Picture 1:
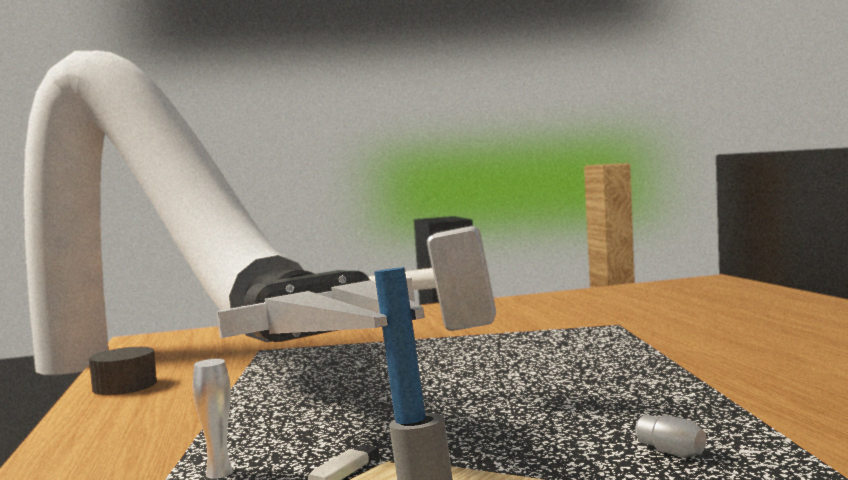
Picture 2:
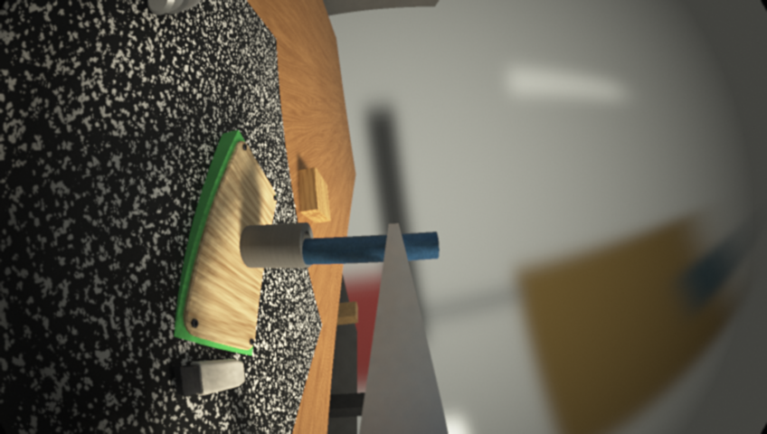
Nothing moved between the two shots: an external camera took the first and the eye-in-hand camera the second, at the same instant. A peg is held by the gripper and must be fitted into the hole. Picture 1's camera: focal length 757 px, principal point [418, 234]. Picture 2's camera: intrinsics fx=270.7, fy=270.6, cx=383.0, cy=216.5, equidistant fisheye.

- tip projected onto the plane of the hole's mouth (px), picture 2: [306, 251]
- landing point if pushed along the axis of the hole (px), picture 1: [410, 419]
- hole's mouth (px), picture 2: [307, 244]
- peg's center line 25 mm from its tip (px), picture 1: [403, 367]
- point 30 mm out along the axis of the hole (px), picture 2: [359, 242]
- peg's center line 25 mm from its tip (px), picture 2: [350, 249]
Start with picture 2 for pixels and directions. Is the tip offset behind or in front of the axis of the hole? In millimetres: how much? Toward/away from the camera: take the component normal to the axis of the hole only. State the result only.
2.9 mm in front
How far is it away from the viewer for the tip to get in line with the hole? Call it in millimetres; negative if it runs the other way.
2.9
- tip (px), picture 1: [410, 419]
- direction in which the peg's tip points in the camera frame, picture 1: [0.14, 0.99, 0.02]
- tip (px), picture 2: [306, 251]
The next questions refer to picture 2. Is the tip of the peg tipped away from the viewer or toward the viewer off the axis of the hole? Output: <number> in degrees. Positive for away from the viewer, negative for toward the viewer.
0
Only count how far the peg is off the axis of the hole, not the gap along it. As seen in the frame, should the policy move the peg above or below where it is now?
Above
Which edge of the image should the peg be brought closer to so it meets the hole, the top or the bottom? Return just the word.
top
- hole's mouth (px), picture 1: [416, 420]
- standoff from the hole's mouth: 0.1 mm
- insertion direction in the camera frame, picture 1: [0.14, 0.99, 0.02]
